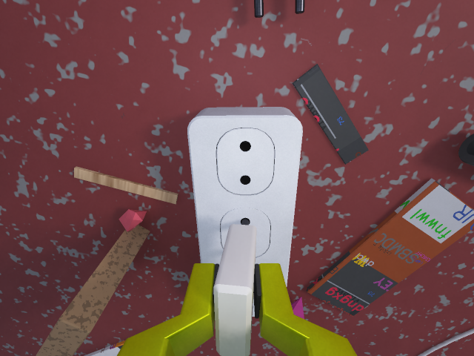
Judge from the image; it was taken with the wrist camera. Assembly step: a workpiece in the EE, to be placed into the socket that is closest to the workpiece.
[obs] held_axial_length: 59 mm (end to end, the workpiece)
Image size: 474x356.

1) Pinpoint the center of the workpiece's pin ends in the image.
(245, 235)
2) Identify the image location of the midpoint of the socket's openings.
(245, 234)
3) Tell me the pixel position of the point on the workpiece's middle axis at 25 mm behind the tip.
(241, 264)
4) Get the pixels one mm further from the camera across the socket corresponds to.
1.3
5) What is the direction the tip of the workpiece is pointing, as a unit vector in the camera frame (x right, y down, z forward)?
[0.12, -0.38, 0.92]
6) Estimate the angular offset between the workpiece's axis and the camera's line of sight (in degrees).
36°
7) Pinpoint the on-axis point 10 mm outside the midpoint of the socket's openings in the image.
(245, 246)
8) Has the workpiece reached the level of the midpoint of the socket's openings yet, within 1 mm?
Yes
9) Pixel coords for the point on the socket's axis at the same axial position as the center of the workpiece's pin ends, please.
(245, 235)
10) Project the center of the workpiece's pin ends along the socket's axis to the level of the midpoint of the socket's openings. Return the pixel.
(245, 234)
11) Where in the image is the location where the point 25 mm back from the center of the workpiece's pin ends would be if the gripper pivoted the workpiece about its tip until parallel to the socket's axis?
(244, 266)
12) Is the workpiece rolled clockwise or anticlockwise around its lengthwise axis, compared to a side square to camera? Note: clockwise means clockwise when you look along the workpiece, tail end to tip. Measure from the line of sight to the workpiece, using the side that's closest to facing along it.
Anticlockwise
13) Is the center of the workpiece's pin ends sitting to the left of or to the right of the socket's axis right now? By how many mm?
Left, 0.1 mm
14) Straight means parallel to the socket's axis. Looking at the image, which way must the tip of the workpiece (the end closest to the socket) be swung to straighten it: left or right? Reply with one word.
left
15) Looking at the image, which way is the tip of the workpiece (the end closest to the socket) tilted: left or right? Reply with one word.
right
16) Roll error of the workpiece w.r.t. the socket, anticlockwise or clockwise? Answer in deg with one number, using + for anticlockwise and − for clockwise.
-1
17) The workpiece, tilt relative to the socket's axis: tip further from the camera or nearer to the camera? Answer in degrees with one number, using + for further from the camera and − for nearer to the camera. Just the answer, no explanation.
+3
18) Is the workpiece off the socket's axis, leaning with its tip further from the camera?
Yes
